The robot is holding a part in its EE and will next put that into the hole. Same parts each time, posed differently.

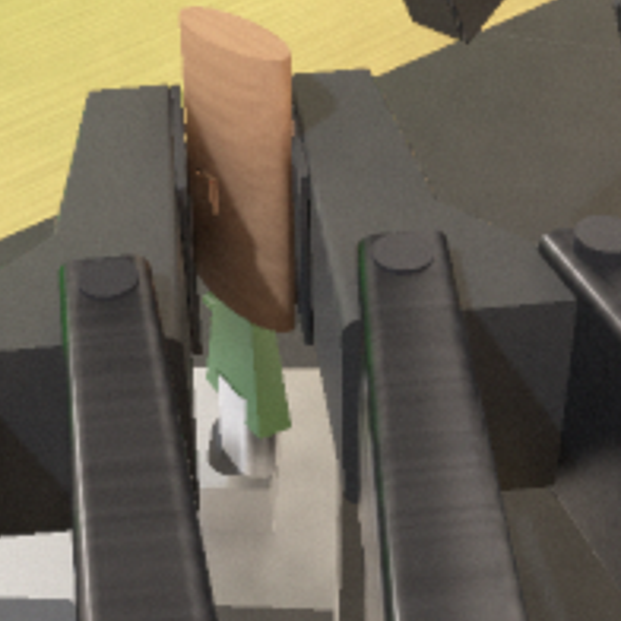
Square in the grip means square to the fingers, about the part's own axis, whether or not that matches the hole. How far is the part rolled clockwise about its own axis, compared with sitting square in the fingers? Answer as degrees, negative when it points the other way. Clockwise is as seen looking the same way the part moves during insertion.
-23.8

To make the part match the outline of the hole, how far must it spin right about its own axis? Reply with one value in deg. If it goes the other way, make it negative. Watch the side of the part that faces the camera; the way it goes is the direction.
-32.7

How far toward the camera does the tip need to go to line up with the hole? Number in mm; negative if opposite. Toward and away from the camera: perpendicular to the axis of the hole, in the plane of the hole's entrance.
-3.3

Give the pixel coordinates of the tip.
[249, 455]

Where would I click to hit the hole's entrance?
[233, 442]

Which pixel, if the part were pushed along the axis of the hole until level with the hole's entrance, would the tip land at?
[250, 463]

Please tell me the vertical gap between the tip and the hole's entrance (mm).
1.2

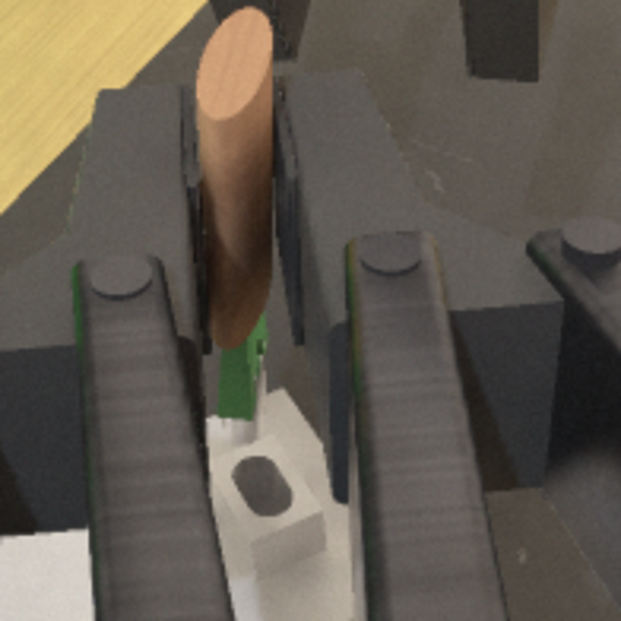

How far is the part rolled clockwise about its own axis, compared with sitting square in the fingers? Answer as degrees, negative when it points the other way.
13.2

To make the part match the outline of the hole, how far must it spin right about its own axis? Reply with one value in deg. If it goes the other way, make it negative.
33.0

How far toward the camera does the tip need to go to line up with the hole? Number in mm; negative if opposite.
2.8

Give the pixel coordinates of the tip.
[244, 418]

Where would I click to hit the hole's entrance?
[262, 485]

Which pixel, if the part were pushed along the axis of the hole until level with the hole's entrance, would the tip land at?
[252, 468]

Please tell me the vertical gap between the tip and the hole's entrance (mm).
8.4

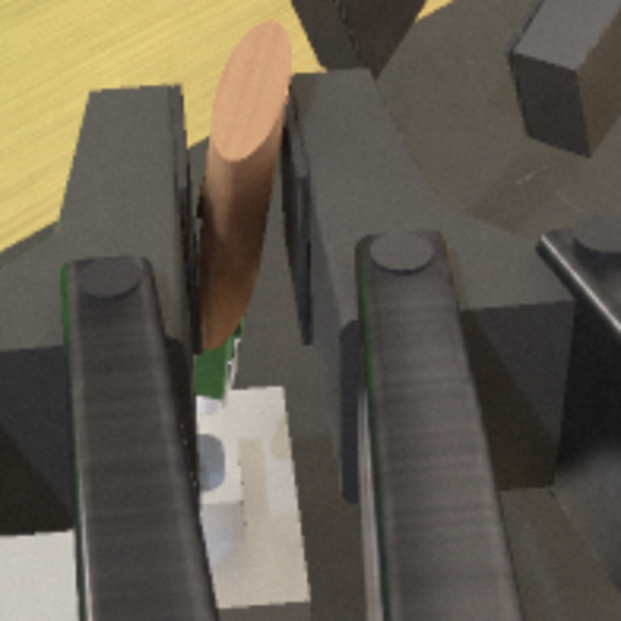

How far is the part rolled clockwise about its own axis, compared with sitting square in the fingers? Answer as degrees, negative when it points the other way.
17.0

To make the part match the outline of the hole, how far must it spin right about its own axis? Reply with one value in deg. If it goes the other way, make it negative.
15.5

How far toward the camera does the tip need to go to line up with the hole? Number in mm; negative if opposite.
0.0

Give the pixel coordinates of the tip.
[213, 385]

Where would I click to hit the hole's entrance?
[202, 462]

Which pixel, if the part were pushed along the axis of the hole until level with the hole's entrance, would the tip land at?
[219, 460]

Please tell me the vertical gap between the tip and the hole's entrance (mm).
12.5

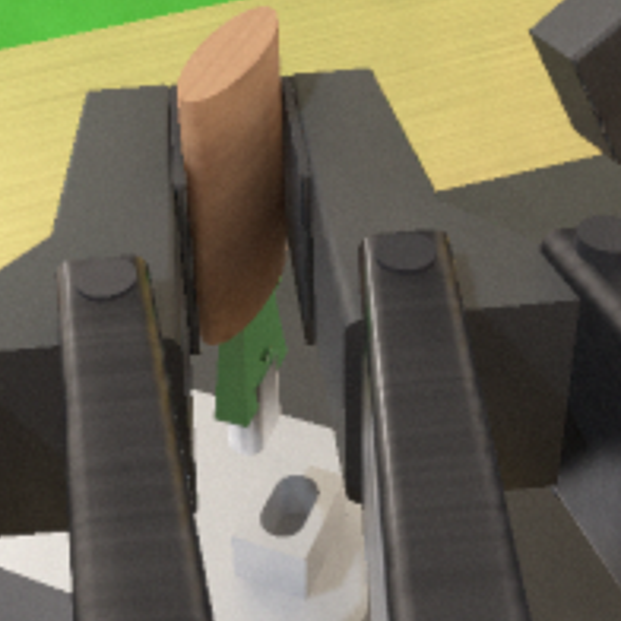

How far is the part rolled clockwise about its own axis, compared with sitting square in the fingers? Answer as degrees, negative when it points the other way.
25.7

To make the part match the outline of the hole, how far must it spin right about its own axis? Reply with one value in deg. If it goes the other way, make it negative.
-2.7

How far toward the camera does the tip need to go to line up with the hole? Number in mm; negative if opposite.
0.7

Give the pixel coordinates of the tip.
[254, 429]

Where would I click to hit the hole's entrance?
[289, 505]

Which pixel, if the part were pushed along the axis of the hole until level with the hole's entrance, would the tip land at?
[259, 502]

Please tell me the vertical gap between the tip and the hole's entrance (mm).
11.8

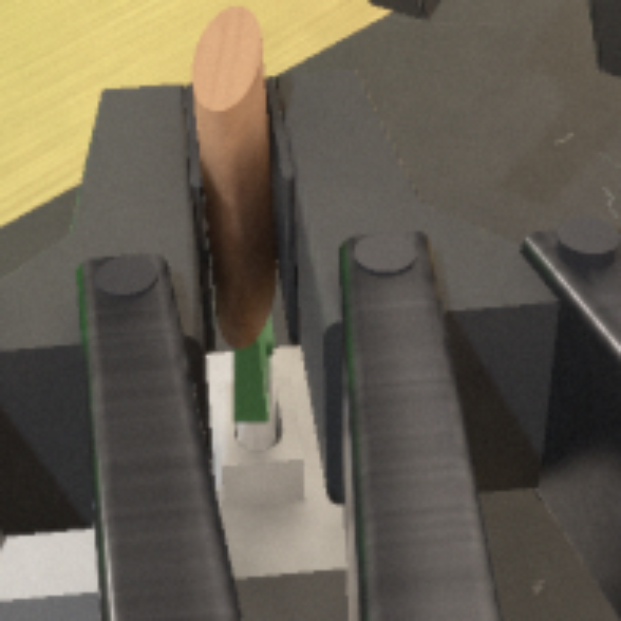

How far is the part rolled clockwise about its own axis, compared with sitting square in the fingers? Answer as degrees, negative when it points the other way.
8.9

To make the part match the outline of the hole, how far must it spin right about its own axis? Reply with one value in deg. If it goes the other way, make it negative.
8.9

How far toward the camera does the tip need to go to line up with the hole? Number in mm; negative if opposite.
-1.3

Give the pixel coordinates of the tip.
[258, 424]

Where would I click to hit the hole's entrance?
[257, 419]

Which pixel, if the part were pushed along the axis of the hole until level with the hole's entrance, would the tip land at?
[258, 427]

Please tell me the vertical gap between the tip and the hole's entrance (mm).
0.5

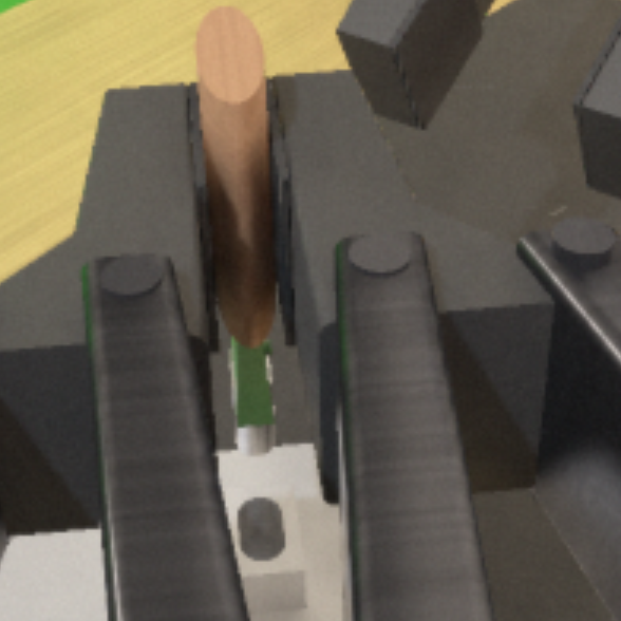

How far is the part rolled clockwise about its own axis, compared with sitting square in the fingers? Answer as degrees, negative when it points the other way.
0.0

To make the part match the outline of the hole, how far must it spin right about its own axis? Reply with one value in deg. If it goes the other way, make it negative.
0.0

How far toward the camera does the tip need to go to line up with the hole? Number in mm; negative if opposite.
0.0

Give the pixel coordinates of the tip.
[254, 429]

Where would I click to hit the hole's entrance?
[261, 528]

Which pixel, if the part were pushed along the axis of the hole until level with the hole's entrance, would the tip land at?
[261, 528]

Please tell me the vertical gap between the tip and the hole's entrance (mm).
16.4

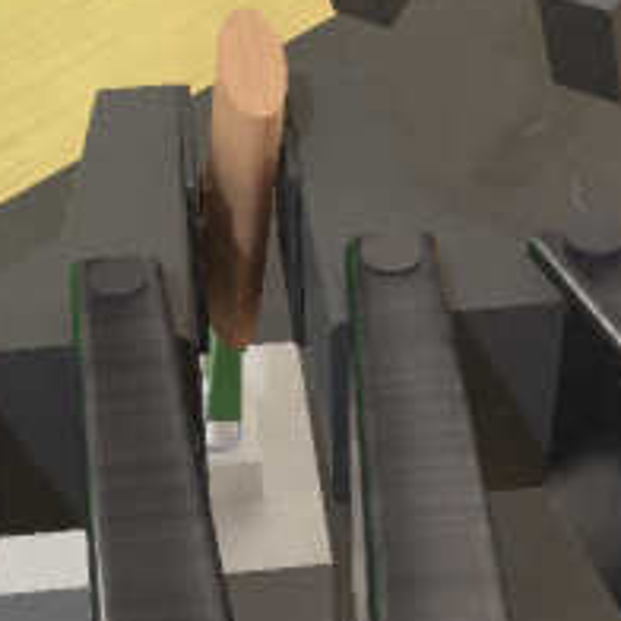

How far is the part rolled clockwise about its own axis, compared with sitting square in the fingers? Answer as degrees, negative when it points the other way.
0.1

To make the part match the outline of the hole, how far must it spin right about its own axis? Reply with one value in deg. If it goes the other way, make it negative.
0.0

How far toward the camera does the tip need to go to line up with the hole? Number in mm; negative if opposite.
-4.2

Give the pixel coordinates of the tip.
[216, 420]

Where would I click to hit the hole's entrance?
[218, 421]

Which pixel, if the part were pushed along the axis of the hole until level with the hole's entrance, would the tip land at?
[219, 448]

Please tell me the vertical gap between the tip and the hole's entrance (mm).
4.7

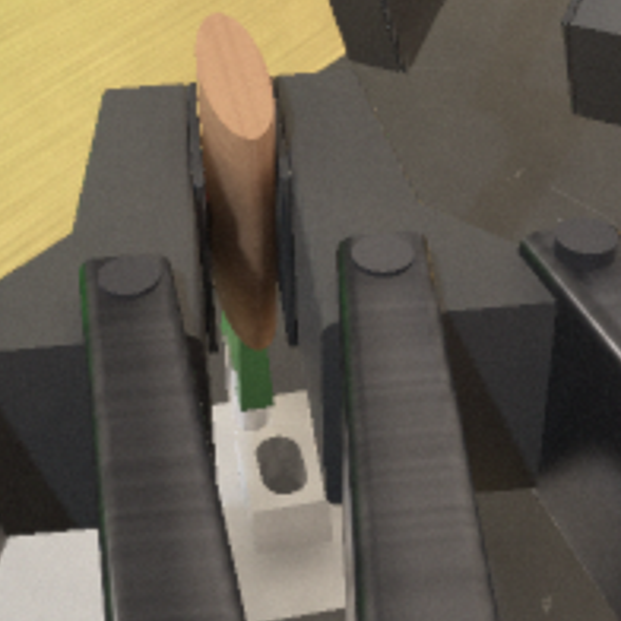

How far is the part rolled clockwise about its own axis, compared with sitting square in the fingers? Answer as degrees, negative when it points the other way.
-6.3

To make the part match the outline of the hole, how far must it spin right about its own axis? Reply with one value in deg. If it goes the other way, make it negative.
-0.8

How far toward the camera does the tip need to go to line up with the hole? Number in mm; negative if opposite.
0.8

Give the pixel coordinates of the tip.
[248, 403]

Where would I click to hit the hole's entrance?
[281, 464]

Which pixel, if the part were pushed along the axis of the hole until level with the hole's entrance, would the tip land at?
[253, 461]

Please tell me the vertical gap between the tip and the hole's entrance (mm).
9.3
